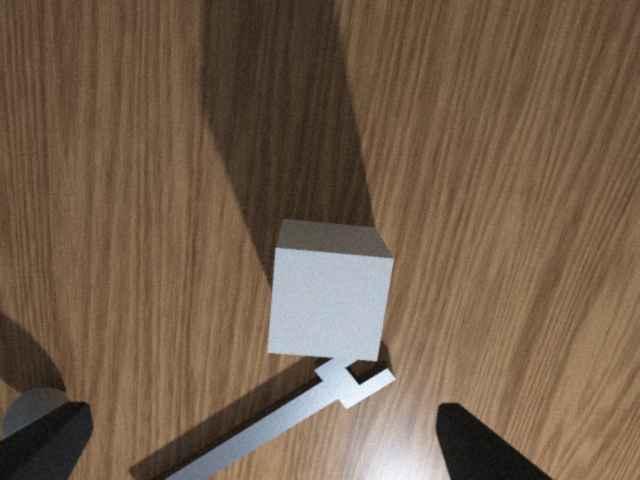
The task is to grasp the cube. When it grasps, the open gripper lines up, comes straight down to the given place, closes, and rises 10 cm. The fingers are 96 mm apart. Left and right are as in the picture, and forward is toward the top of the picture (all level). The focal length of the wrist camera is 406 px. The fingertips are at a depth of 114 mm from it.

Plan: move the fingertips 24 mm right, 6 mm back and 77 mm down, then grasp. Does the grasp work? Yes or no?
No

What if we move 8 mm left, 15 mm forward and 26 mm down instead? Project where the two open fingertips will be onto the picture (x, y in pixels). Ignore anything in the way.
(101, 321) and (393, 324)

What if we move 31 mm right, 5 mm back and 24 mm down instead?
(223, 375) and (503, 377)

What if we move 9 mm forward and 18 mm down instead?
(116, 351) and (421, 353)
